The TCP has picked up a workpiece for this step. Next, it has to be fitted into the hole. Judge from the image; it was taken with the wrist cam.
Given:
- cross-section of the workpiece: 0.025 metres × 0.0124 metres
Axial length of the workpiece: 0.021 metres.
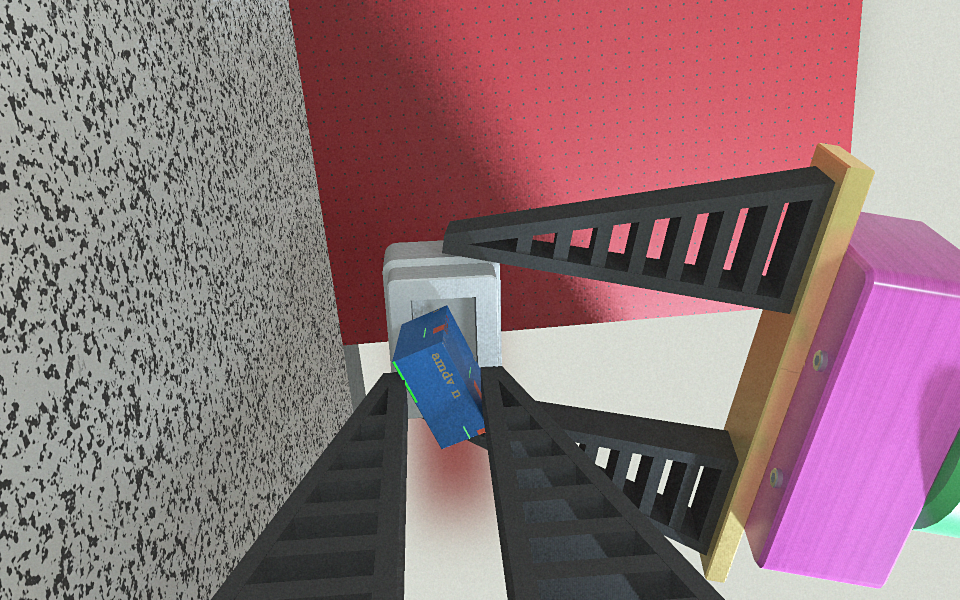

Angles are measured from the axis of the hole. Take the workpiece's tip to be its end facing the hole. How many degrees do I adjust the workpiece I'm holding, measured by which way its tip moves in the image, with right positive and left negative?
-5°
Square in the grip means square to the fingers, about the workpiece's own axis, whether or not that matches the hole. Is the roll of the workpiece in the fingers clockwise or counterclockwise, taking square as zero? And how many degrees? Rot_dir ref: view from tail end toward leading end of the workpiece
Counterclockwise, 23°
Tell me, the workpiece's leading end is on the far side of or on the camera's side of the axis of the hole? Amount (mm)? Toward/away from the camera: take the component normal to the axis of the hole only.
Far side, 0.9 mm
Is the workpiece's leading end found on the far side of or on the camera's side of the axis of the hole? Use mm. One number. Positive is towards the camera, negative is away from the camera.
-0.9
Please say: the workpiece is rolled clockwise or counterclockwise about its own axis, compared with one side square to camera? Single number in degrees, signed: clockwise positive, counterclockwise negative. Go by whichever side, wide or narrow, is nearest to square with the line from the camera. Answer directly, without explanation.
-32
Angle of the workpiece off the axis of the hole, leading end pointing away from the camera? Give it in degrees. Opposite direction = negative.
+1
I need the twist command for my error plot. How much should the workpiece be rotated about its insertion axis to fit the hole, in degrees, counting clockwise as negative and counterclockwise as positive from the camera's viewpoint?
-23°
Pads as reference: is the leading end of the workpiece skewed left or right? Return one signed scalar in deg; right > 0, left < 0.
+5
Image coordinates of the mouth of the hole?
[446, 350]
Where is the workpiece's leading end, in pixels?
[446, 355]
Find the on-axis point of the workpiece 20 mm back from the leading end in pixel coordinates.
[441, 396]
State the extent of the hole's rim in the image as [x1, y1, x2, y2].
[410, 297, 479, 401]
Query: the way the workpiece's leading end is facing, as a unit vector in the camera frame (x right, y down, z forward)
[0.01, -0.39, 0.92]
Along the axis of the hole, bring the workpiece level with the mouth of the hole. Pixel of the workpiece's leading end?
[446, 353]
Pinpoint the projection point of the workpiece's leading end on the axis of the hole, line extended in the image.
[446, 352]
